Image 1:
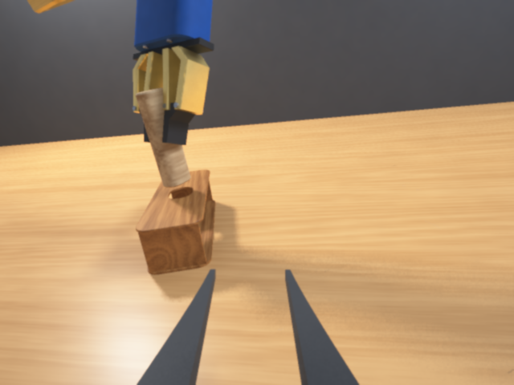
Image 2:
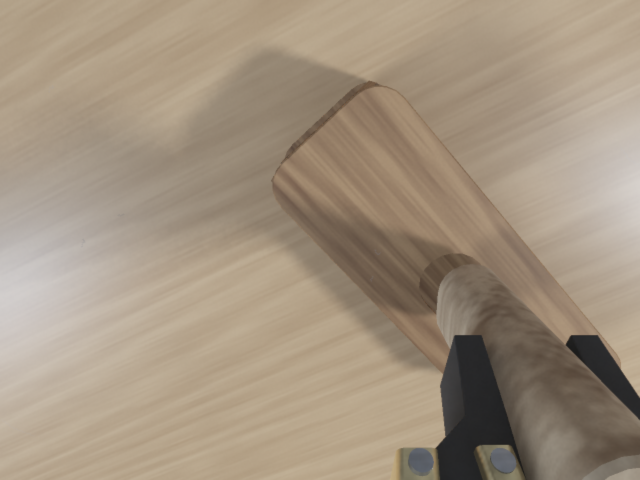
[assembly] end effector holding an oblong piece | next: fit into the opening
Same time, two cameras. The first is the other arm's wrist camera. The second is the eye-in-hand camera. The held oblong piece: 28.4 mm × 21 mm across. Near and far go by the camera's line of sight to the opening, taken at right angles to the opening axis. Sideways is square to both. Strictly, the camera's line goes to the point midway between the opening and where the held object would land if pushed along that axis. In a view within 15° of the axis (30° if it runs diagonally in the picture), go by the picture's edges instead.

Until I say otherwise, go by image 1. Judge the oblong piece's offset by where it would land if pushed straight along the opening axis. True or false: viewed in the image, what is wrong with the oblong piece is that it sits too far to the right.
False
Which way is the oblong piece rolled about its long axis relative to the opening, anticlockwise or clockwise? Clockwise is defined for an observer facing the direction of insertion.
clockwise
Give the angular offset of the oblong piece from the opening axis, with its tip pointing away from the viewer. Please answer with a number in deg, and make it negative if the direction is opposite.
1
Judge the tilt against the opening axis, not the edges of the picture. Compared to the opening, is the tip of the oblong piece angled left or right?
Right.
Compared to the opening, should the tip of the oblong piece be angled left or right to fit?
Left.
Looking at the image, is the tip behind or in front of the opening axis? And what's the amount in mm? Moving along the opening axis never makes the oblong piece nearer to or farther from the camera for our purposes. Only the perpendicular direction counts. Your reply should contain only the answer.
in front, 1.0 mm
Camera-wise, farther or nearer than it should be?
Nearer
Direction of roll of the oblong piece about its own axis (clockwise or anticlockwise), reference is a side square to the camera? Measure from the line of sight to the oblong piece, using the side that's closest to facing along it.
anticlockwise
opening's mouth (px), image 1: (180, 192)
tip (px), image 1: (177, 182)
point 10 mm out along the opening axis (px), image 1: (178, 183)
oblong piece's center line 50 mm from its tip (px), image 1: (163, 132)
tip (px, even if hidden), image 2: (467, 302)
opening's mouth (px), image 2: (459, 291)
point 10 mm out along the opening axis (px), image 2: (466, 304)
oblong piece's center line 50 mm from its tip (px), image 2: (531, 392)
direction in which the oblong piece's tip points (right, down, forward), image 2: [0.00, -0.27, 0.96]
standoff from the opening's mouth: 11.4 mm
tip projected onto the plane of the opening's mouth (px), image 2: (459, 288)
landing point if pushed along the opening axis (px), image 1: (179, 193)
